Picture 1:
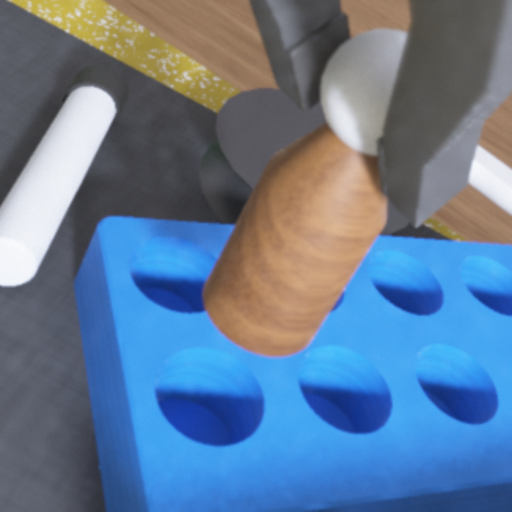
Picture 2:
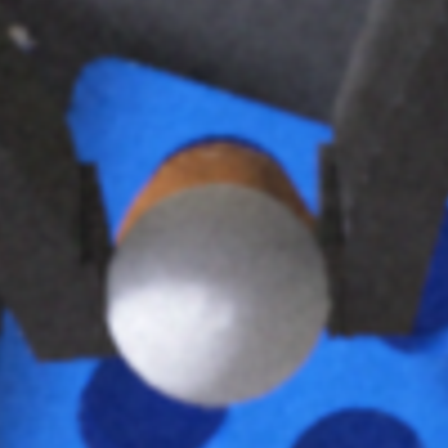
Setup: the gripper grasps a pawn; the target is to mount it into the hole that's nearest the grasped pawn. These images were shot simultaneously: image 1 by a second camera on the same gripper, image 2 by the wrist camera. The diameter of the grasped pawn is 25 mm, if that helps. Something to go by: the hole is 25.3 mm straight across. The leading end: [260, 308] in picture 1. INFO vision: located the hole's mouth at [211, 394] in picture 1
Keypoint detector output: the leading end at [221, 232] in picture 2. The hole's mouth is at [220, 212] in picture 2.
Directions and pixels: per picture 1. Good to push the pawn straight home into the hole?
Yes. It's lined up and straight, so push it straight in.
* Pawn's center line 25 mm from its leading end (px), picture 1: [309, 222]
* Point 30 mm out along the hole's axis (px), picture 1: [263, 302]
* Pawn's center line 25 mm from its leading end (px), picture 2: [220, 254]
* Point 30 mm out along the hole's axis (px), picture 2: [220, 233]
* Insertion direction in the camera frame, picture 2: [-0.02, -0.11, 0.99]
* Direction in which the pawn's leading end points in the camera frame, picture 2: [-0.02, -0.11, 0.99]
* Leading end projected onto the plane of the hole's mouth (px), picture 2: [221, 213]
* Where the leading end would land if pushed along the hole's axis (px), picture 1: [211, 394]

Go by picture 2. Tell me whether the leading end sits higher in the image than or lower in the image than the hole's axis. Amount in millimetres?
0 mm
